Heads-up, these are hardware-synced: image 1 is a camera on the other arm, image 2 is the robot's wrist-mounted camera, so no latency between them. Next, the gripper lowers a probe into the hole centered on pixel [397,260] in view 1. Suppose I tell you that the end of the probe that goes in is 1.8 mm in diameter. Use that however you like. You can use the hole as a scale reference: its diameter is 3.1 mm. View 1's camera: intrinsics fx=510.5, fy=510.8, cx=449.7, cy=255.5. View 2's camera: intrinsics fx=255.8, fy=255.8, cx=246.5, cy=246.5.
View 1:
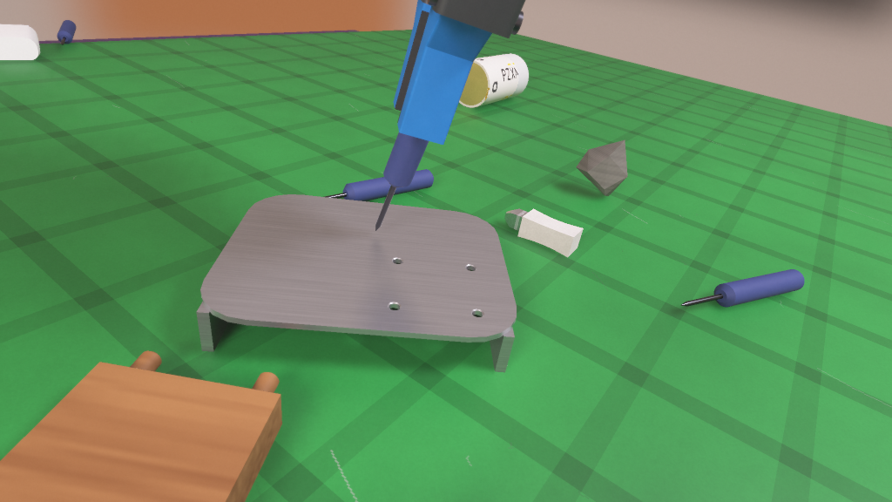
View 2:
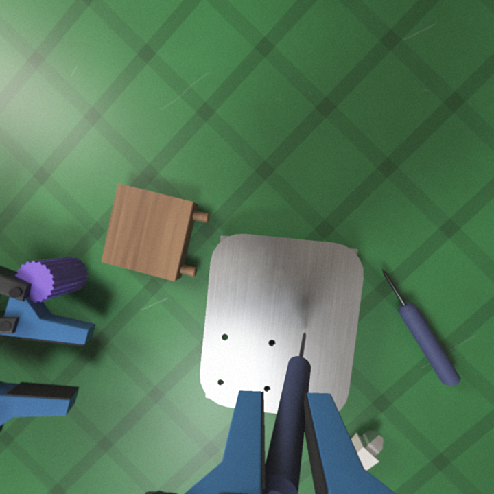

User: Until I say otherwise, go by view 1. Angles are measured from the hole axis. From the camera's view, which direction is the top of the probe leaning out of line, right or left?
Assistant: Right

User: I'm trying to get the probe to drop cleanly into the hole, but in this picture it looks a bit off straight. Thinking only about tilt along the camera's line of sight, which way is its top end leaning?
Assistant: Toward the camera

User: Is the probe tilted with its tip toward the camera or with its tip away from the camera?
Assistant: It's tilted 12.9° with its tip away from the camera.

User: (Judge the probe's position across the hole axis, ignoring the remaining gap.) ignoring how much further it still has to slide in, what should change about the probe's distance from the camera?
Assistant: make it closer

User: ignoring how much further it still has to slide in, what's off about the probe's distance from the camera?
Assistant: it's too far
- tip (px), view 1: (375, 230)
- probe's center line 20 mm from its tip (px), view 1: (394, 184)
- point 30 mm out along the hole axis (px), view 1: (407, 169)
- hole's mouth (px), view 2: (272, 343)
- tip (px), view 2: (305, 332)
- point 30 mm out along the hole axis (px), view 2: (274, 378)
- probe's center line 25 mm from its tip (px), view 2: (298, 369)
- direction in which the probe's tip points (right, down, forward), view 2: [0.30, -0.26, 0.92]
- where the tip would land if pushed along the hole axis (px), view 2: (304, 330)
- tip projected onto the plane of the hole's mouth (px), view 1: (375, 234)

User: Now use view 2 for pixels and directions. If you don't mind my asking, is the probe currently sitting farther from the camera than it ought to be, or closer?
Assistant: closer

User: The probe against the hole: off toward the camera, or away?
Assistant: toward the camera

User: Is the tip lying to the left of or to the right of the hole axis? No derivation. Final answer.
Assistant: right
